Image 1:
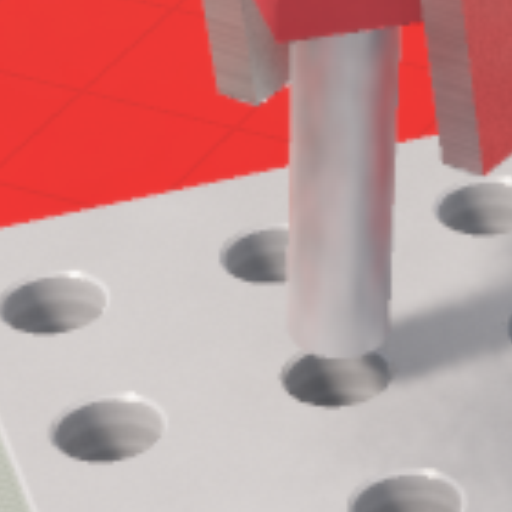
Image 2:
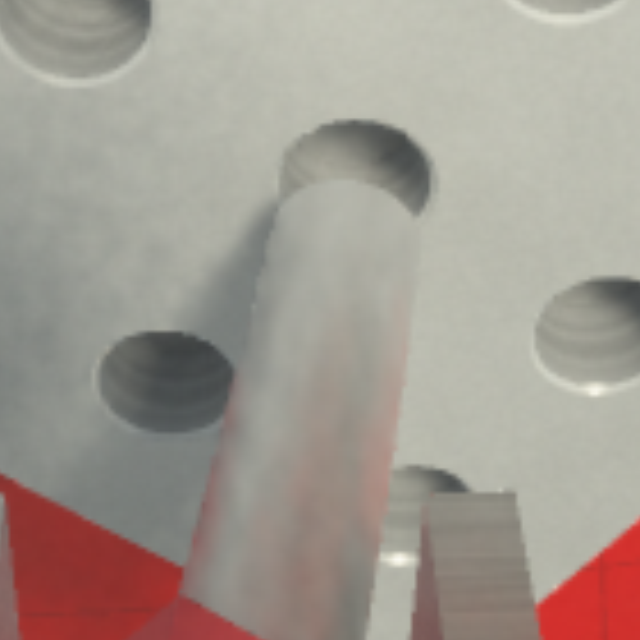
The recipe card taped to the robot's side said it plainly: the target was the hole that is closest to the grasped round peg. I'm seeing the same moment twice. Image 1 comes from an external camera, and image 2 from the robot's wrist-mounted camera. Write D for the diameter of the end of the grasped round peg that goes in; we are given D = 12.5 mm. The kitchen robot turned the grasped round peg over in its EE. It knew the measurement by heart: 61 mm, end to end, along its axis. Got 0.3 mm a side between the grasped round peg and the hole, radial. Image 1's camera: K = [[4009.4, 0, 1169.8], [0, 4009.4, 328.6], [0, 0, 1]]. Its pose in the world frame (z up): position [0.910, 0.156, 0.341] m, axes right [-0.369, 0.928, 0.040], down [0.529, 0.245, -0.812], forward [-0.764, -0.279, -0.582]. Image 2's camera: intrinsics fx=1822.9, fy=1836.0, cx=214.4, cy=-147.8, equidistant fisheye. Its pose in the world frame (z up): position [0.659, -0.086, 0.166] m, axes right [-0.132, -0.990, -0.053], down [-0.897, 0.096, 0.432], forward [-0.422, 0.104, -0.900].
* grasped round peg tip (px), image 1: [338, 326]
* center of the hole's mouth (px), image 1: [338, 373]
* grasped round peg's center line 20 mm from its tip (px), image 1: [341, 198]
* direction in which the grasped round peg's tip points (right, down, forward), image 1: [-0.15, 0.77, 0.62]
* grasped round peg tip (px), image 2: [346, 241]
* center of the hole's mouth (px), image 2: [354, 188]
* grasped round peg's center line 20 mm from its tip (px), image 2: [314, 407]
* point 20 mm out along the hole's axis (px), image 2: [357, 342]
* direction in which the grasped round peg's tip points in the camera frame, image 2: [0.18, -0.43, 0.88]
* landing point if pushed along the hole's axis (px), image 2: [345, 187]
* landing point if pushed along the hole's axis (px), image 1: [342, 375]
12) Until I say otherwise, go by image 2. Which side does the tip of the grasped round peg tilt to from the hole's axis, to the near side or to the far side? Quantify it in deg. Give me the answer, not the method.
0°
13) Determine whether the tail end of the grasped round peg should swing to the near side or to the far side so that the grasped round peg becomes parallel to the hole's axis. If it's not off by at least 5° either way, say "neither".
neither
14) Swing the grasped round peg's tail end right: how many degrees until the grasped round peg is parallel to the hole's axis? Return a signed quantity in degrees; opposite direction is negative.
7
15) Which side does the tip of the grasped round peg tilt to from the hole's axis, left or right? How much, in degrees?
7° right
